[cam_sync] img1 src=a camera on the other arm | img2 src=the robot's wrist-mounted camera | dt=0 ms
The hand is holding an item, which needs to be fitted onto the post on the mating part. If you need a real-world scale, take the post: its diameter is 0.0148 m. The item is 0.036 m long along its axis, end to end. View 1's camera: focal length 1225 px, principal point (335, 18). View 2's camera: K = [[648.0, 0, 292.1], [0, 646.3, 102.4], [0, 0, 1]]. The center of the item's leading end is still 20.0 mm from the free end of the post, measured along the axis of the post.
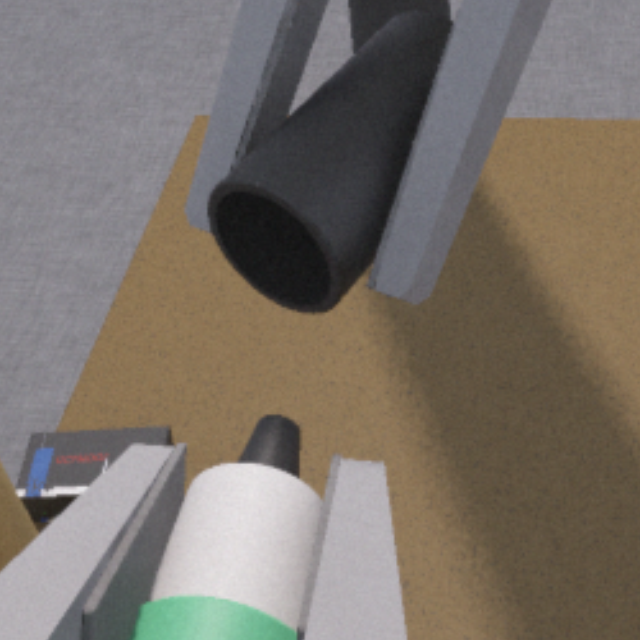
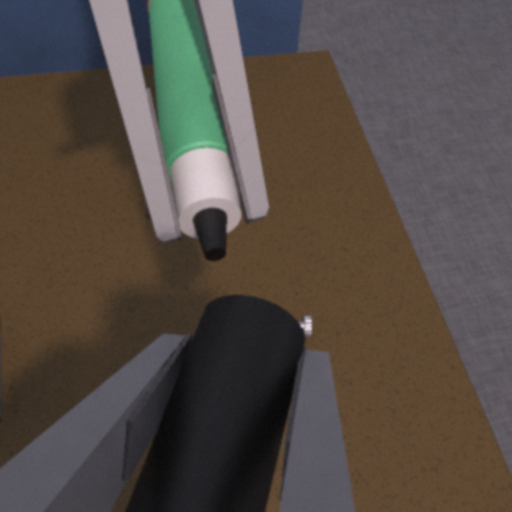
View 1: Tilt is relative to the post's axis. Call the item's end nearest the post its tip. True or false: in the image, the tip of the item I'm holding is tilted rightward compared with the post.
False
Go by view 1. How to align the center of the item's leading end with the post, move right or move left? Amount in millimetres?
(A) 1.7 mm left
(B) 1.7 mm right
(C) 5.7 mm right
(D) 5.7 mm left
C
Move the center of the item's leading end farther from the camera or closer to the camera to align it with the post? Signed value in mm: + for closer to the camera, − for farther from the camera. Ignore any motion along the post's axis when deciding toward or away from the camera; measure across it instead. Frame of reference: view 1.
-3.4
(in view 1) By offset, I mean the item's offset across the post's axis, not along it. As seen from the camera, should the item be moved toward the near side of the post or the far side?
far
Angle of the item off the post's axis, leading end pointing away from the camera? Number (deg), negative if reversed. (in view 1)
11
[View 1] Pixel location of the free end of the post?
(278, 430)
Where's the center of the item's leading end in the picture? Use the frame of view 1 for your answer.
(271, 249)
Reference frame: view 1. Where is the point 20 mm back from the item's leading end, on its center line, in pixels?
(370, 145)
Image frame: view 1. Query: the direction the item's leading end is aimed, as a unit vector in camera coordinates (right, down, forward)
[-0.56, 0.51, -0.66]
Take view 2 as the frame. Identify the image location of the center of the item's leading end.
(253, 327)
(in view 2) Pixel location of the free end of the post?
(215, 254)
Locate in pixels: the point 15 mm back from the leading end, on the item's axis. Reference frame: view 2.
(228, 409)
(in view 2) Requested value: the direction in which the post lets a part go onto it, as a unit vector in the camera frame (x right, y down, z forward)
[-0.21, -0.65, 0.73]
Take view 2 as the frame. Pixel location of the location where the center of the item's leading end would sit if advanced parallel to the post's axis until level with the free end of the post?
(237, 236)
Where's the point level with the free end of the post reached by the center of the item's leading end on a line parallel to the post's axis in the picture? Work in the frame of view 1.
(228, 391)
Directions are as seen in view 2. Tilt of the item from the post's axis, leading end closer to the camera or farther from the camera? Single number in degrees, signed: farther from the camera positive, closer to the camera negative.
5
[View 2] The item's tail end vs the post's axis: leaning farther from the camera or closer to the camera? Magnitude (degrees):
5 deg closer
